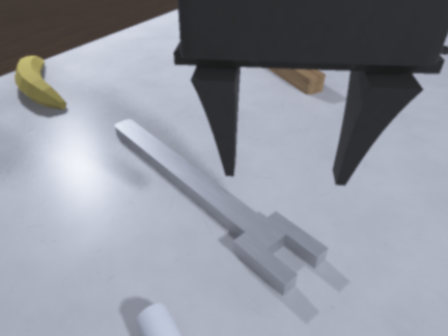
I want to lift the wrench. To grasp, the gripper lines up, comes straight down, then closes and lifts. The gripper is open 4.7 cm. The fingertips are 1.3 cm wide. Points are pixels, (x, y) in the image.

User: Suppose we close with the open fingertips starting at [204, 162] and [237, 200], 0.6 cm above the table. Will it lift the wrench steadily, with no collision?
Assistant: No.
